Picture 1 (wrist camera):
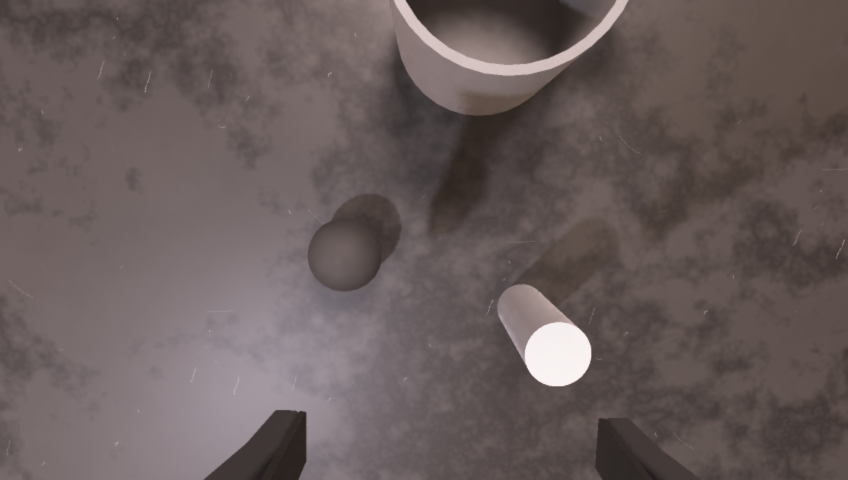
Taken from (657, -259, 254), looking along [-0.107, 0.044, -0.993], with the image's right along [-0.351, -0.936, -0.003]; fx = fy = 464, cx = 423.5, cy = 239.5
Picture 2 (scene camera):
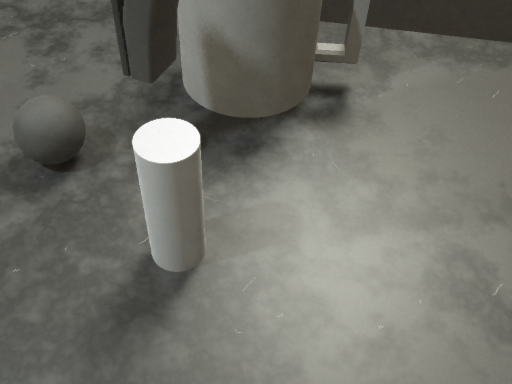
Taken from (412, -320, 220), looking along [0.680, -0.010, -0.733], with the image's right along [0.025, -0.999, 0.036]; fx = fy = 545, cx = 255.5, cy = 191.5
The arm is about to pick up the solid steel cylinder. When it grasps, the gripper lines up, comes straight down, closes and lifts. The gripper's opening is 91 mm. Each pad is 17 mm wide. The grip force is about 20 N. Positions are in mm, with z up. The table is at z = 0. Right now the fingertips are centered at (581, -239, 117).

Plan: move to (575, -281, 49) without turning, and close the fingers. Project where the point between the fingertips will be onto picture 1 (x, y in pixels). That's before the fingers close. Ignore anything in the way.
(533, 338)

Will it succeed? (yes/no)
yes

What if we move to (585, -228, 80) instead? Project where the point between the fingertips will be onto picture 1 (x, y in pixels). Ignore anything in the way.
(415, 388)

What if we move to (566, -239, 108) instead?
(464, 462)
